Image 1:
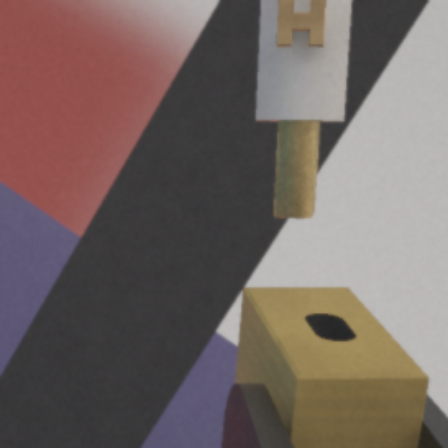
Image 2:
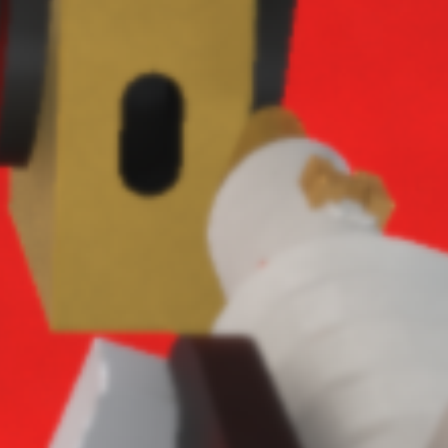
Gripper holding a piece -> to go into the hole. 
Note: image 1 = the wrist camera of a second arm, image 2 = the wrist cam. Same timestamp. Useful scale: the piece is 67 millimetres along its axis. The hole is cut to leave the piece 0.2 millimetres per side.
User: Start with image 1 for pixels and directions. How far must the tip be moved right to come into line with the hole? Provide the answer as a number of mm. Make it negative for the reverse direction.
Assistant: +4.5
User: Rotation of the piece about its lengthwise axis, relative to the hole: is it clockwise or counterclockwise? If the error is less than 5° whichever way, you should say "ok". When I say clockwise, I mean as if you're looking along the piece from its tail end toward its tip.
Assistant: clockwise
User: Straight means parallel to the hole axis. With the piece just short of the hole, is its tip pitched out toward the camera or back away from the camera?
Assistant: Out toward the camera
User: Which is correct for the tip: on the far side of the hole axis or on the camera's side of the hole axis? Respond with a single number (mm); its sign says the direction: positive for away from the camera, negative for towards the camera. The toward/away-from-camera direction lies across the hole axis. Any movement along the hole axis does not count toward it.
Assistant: -1.8
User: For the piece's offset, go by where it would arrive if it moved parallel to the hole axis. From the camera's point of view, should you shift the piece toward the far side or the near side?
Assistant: The far side
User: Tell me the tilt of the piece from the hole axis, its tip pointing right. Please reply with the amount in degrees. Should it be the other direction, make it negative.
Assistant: +2.9
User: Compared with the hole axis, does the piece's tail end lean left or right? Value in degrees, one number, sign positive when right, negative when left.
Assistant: -2.9
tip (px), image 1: [294, 215]
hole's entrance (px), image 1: [330, 326]
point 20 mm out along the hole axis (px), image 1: [355, 119]
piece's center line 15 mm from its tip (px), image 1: [303, 46]
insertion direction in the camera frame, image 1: [-0.03, 0.91, 0.41]
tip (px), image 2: [258, 163]
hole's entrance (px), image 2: [151, 135]
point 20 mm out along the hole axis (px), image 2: [197, 199]
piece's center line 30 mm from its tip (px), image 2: [356, 393]
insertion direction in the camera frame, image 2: [-0.05, -0.23, 0.97]
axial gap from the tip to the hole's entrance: 11.2 mm
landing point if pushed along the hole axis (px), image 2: [229, 129]
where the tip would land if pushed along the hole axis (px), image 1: [283, 328]
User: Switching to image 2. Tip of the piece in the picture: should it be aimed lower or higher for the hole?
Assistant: lower
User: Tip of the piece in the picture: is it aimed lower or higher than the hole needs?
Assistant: higher
